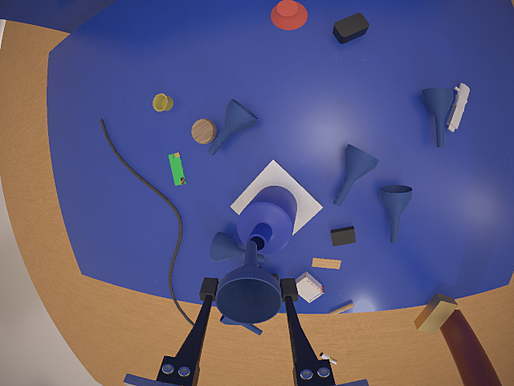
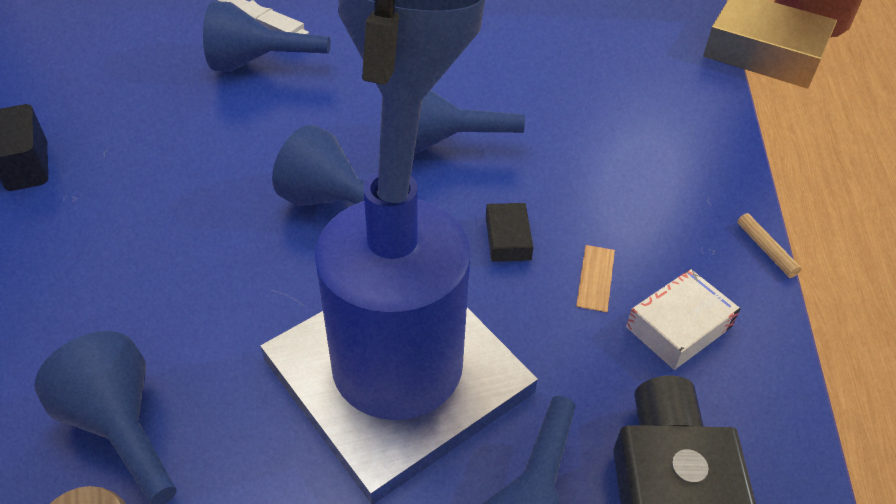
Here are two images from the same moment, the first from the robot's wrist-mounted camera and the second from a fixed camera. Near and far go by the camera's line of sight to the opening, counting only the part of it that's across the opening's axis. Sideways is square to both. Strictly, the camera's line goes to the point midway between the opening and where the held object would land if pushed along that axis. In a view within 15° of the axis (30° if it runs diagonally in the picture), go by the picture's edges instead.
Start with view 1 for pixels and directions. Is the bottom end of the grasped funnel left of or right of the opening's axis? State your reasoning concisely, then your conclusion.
Tip at [251, 245], opening at [257, 243]
Gap along the axis ≈ 1.8 mm
Pushed straight in, it lands at [251, 244]
Its miss has a component of 4.2 px left
Scale that way ≈ 1.09 px/mm
Offset = 4.2 / 1.09 = 3.9 mm
Answer: Left
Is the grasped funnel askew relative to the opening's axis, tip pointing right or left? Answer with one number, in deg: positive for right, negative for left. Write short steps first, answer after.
Tip at [251, 245]
50 mm back along its center line: [249, 280]
If it were straight, that would be at [234, 275]
The difference has a component of 15.5 px right
At about 1.37 px/mm, that's 15.5 / 1.37 = 11.3 mm
Its rear end leans asin(11.3 / 50) = 13° that way, so its tip points left
Answer: -13
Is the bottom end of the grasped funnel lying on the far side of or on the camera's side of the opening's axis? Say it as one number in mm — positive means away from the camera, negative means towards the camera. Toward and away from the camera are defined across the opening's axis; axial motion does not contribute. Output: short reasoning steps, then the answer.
View 1: tip at [251, 245], opening at [257, 243]
View 2: tip at [392, 194], opening at [390, 187]
Let g be the gap along the axis, d the offset away from view 1's camera, and s the offset to the right in view 1
s ≈ -3.8 mm
In view 1 it looks 4.4 mm out along the axis: 0.49 g + 0.87 d + 0.02 s = 4.4
In view 2 it looks -2.5 mm out along the axis: 0.72 g - 0.44 d + 0.53 s = -2.5
Solving: g = 1.8 mm, d = 4.1 mm
Answer: +4.1
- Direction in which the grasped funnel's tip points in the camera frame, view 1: [0.00, -0.31, 0.95]
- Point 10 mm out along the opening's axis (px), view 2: [389, 166]
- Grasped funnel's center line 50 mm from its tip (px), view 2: [405, 60]
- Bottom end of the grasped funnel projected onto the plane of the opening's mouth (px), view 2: [392, 198]
